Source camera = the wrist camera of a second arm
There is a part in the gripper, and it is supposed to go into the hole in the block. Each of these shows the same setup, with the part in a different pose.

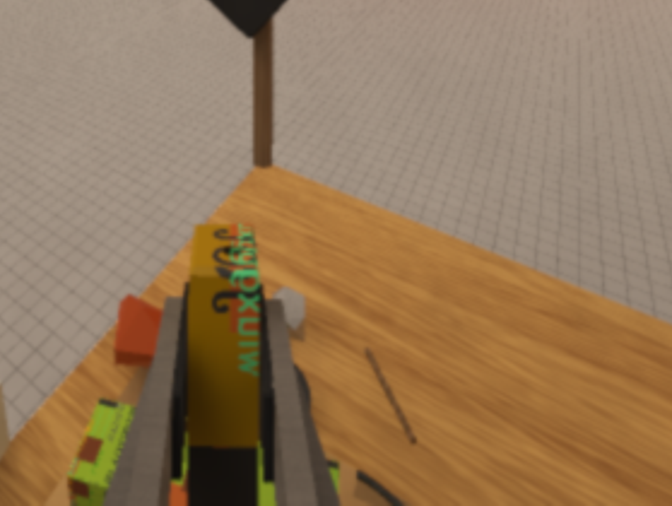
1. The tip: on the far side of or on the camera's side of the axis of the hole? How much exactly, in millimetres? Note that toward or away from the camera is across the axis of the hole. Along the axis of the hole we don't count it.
4.5 mm to the camera's side
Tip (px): [262, 163]
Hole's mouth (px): [232, 250]
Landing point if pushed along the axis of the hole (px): [262, 262]

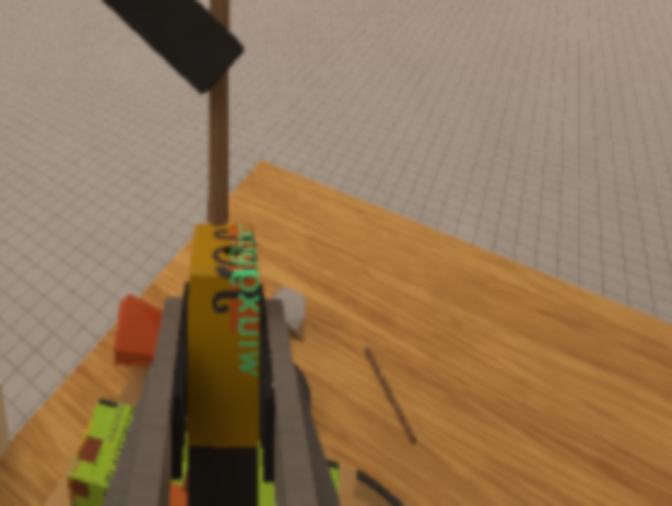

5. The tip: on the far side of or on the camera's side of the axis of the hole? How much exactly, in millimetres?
8.1 mm to the camera's side
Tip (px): [217, 221]
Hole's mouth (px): [232, 250]
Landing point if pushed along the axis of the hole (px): [217, 270]

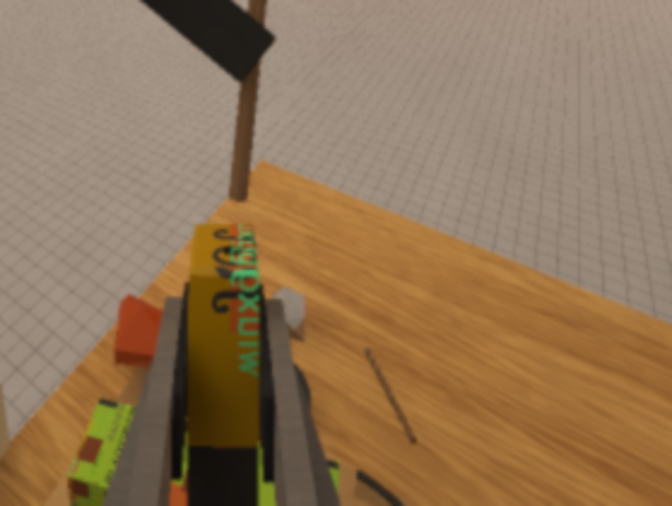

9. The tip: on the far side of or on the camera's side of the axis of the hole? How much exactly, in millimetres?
1.7 mm to the far side
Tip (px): [237, 197]
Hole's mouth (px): [232, 250]
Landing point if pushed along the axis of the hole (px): [237, 246]

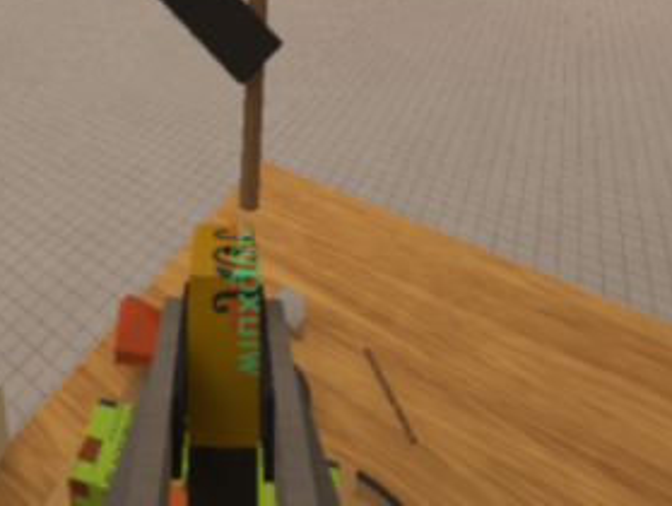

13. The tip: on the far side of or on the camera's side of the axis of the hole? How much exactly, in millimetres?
1.9 mm to the camera's side
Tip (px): [248, 206]
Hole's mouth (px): [232, 250]
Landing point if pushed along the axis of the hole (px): [248, 255]

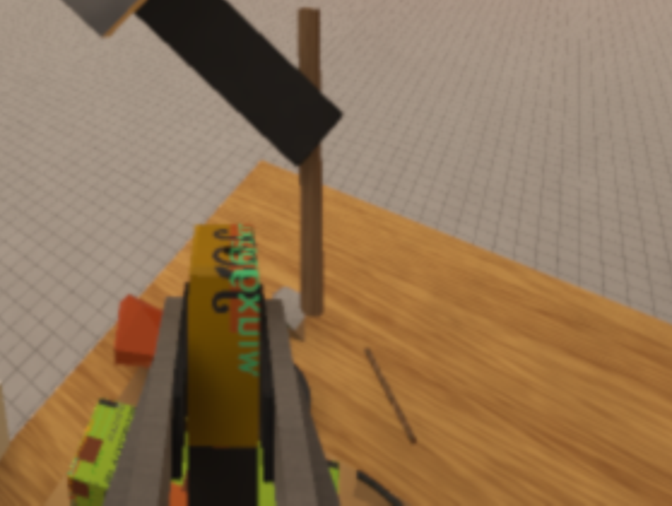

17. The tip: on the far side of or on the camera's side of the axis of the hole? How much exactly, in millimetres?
19.2 mm to the camera's side
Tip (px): [312, 309]
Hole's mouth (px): [232, 250]
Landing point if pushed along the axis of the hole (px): [312, 310]

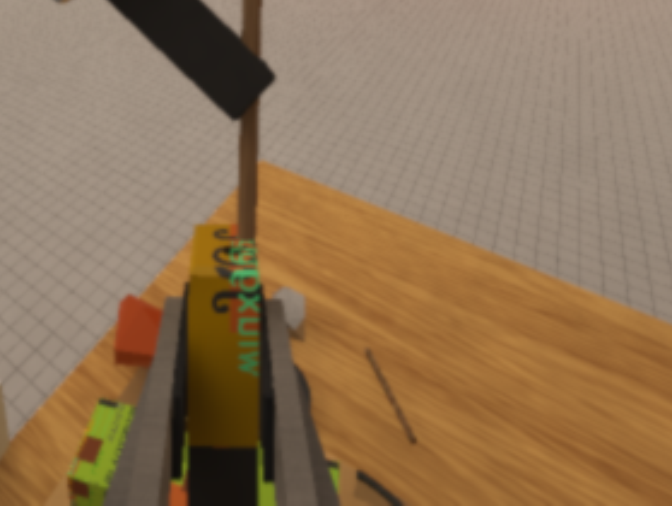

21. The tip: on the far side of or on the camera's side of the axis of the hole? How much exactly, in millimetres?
0.9 mm to the camera's side
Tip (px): [246, 235]
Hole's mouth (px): [232, 250]
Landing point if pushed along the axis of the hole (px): [246, 253]

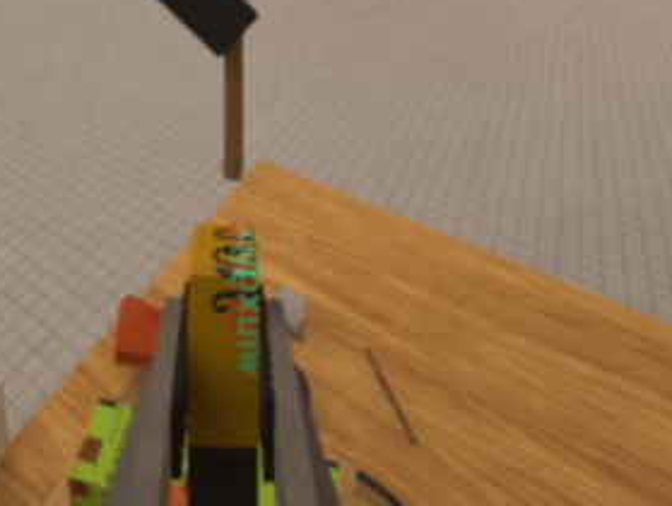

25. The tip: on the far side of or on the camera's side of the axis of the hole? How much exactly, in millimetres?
0.0 mm
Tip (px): [232, 176]
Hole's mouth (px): [232, 250]
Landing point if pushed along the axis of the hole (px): [232, 250]

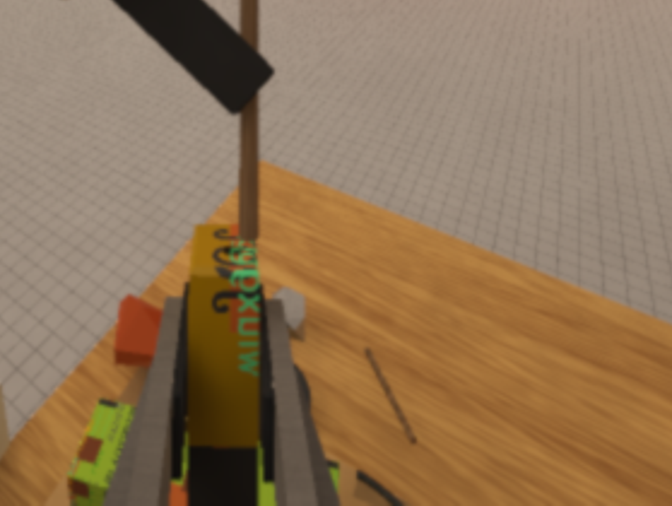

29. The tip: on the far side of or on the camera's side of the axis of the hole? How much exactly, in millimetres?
3.1 mm to the camera's side
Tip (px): [248, 236]
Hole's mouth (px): [232, 250]
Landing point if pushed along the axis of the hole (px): [248, 258]
